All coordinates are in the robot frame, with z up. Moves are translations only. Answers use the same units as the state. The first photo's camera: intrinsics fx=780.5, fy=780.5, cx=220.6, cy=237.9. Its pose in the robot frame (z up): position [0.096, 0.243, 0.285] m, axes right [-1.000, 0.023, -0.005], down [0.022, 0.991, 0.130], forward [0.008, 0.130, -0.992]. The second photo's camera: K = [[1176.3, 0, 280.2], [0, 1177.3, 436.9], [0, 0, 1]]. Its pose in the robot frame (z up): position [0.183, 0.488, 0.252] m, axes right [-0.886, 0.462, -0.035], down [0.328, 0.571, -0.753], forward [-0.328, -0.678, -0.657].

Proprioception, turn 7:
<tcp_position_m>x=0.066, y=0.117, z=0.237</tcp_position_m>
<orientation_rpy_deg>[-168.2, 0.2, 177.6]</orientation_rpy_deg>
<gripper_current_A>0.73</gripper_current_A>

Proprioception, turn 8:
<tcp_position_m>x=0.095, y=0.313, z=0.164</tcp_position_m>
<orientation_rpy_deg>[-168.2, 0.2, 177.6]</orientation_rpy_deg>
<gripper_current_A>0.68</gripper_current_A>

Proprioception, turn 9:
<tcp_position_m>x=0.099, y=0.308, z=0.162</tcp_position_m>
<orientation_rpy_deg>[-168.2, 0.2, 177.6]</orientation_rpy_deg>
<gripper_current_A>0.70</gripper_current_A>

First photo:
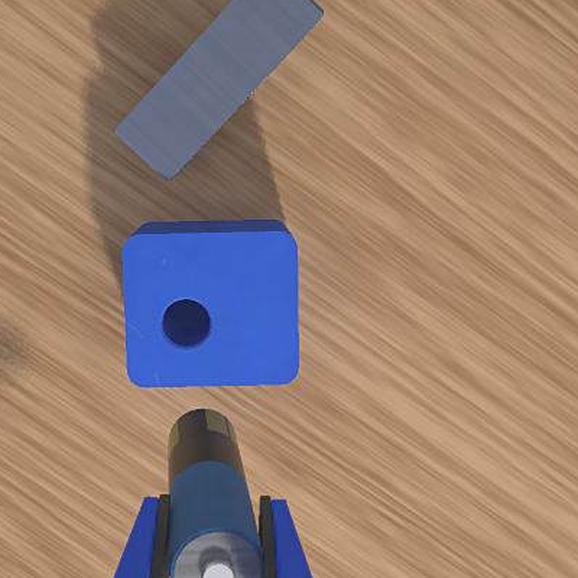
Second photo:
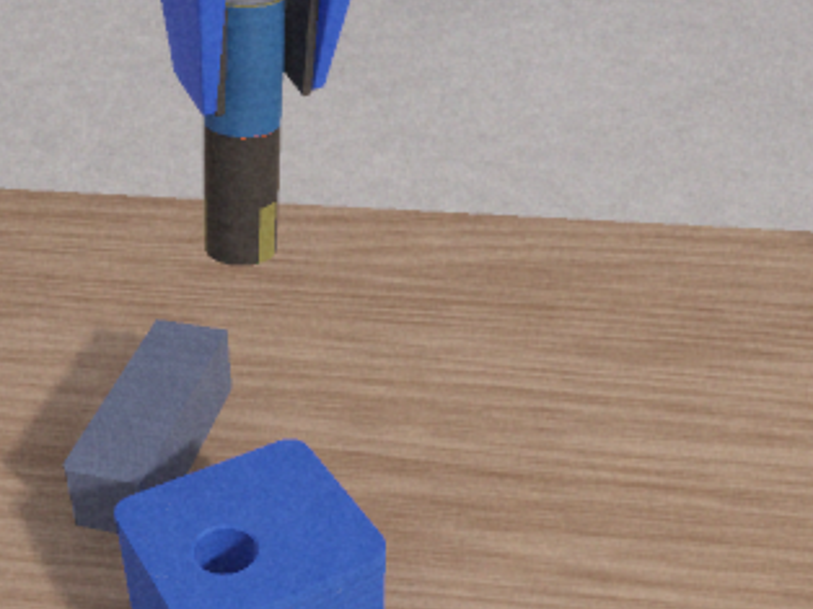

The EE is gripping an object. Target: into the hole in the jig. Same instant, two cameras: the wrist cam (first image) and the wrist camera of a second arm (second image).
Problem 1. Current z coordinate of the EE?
0.162 m
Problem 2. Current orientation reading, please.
[-168.2, 0.2, 177.6]
